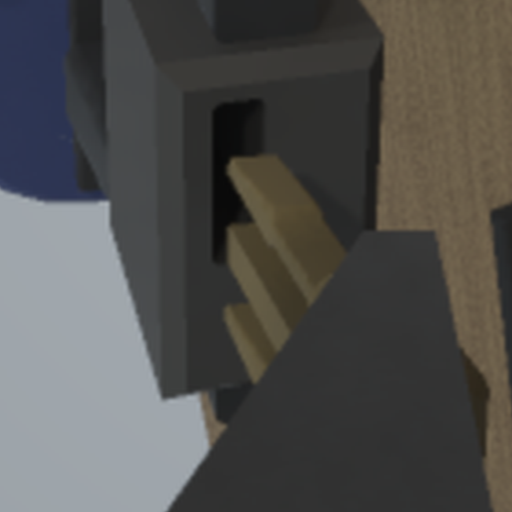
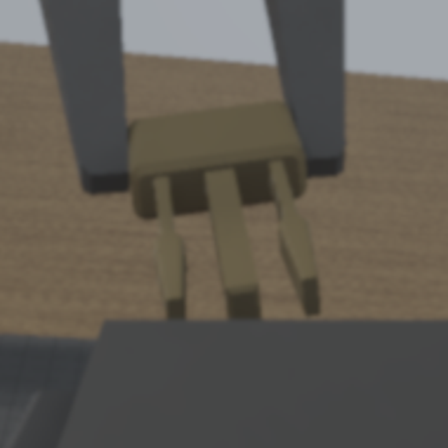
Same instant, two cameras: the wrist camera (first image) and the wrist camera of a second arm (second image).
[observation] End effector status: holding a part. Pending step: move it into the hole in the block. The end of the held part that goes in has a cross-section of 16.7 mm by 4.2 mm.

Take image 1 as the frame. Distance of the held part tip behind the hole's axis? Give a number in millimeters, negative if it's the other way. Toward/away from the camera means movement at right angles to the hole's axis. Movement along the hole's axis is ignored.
-1.5
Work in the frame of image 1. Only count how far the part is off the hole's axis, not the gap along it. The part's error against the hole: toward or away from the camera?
Toward
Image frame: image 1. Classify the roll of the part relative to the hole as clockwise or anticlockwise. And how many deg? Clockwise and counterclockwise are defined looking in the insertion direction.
Clockwise, 3.9°
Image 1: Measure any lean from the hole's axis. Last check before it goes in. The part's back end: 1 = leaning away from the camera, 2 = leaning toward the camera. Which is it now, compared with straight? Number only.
2
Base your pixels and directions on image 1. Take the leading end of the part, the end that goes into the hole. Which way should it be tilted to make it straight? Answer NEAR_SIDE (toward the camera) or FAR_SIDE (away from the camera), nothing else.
NEAR_SIDE
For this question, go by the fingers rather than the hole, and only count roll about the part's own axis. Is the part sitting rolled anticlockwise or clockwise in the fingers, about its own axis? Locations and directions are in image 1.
Clockwise
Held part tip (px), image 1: [251, 239]
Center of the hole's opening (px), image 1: [238, 183]
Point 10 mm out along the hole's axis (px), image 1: [265, 244]
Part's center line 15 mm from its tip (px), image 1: [297, 315]
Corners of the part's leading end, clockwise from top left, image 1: [229, 158], [278, 154], [272, 318], [225, 323]
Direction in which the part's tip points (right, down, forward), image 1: [-0.38, -0.21, 0.90]
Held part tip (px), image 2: [244, 307]
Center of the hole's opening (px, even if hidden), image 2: [246, 378]
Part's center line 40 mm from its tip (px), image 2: [213, 150]
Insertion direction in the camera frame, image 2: [0.00, 0.23, -0.97]
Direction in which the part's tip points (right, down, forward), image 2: [0.18, 0.23, -0.96]
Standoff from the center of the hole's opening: 10.5 mm
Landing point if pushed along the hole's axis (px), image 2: [234, 364]
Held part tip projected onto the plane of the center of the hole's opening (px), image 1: [224, 175]
